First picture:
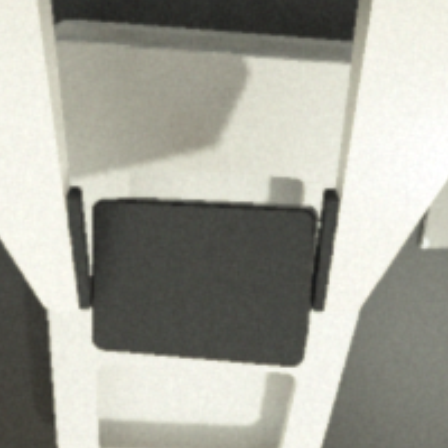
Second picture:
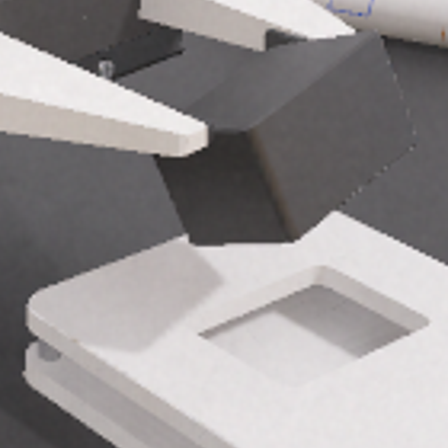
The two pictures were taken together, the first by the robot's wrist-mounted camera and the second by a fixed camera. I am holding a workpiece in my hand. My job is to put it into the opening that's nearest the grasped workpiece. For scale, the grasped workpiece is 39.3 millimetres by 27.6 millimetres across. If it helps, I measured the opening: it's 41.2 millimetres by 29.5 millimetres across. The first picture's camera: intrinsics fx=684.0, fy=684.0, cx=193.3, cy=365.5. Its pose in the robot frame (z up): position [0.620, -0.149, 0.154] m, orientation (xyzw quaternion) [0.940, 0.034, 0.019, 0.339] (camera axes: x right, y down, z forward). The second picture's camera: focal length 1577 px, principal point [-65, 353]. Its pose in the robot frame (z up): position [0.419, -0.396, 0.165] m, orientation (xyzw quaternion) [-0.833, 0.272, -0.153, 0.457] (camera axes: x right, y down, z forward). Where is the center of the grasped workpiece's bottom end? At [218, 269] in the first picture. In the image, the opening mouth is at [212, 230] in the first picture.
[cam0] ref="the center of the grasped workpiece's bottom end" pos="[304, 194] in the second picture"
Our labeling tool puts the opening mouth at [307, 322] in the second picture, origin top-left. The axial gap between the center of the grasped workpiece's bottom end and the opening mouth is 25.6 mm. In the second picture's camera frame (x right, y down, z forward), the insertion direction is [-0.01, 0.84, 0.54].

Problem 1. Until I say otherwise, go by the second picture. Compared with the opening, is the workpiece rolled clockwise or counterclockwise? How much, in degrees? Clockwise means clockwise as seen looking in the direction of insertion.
4 degrees counterclockwise

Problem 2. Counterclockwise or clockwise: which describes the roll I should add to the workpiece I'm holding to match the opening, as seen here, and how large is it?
Clockwise, 4°.

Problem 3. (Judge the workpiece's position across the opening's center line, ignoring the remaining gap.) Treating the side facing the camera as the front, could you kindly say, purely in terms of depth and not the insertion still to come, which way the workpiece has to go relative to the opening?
Toward the front

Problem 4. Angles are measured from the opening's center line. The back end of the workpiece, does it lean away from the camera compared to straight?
Yes

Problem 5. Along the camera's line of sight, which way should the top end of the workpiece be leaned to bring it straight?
Toward the camera

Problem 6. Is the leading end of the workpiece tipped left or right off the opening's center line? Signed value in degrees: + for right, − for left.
27

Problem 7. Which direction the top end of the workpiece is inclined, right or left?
It is inclined to the left.

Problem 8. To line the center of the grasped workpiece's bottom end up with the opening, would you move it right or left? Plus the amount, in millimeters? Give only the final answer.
4.1 mm right

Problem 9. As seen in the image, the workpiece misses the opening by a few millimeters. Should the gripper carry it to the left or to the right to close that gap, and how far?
To the right, 4.1 mm
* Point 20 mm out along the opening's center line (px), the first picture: [216, 275]
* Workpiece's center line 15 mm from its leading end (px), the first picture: [205, 278]
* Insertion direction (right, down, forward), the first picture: [-0.01, -0.64, 0.77]
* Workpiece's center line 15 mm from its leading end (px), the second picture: [276, 123]
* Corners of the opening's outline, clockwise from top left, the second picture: [177, 322], [322, 262], [437, 322], [290, 390]
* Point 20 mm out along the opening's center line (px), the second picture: [321, 231]
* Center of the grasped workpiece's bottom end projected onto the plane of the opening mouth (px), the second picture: [287, 311]
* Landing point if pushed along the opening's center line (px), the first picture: [213, 211]

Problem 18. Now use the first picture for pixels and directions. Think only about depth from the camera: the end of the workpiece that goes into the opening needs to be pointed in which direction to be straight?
Toward the camera
